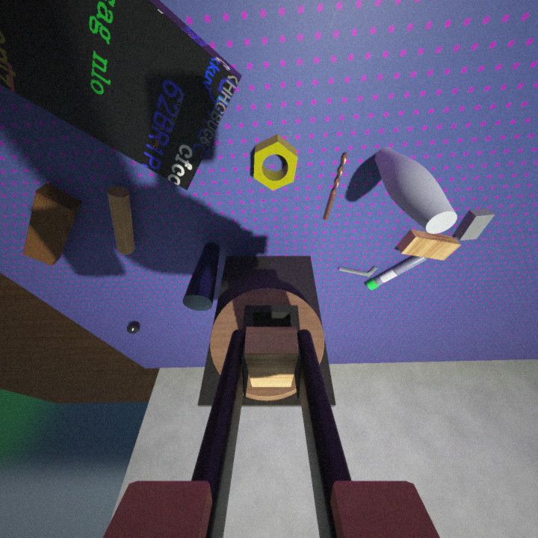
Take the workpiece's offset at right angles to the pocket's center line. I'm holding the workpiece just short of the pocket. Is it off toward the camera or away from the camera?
It's off toward the camera.
